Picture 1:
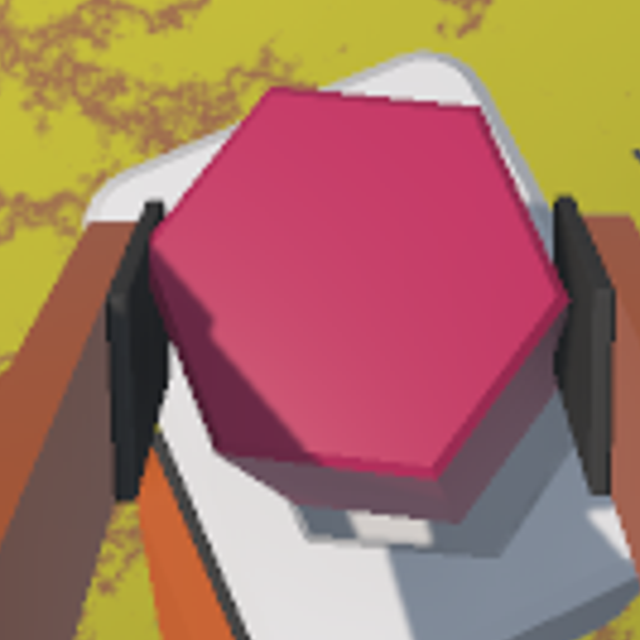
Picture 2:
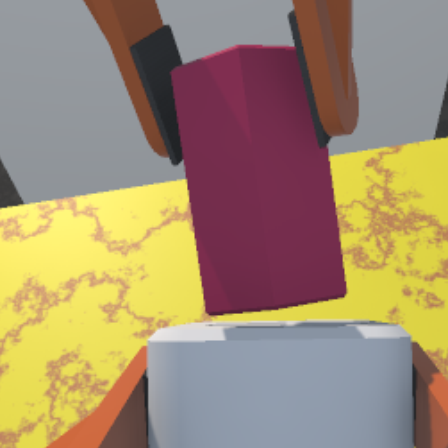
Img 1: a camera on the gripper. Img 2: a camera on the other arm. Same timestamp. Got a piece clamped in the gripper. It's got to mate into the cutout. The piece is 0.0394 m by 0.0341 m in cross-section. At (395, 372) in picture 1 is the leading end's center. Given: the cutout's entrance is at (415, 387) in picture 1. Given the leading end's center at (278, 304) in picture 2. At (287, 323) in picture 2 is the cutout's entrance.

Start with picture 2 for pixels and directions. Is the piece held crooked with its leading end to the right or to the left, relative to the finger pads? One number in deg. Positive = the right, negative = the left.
+4.9
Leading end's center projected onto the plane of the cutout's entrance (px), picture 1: (394, 382)
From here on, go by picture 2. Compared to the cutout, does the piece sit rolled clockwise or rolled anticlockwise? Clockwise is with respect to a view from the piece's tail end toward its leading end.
Clockwise
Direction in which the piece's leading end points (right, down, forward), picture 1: [0.06, 0.28, 0.96]
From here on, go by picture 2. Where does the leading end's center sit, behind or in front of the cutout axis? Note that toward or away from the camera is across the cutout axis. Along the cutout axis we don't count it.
Behind
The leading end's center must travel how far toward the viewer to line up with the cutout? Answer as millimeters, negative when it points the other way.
+2
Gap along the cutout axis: 5 mm
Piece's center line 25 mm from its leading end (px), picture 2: (264, 205)
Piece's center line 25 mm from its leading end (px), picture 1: (379, 337)
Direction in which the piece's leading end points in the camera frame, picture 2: [0.14, 0.99, 0.05]
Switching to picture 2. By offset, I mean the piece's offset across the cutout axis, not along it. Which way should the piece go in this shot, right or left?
It should go right.
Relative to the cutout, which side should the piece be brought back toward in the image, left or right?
Right
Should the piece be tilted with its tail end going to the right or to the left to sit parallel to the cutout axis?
Right
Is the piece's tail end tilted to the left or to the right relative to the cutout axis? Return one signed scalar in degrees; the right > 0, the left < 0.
-7.0
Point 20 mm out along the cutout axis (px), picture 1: (420, 342)
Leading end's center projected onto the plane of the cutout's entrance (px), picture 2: (278, 323)
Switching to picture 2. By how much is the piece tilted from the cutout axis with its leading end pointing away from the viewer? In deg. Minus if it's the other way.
+4.0
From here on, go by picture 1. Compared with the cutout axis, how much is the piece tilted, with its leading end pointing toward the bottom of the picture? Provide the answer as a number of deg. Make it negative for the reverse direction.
-6.5
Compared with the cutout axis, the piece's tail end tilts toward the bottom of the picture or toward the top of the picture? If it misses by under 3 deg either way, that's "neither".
Down
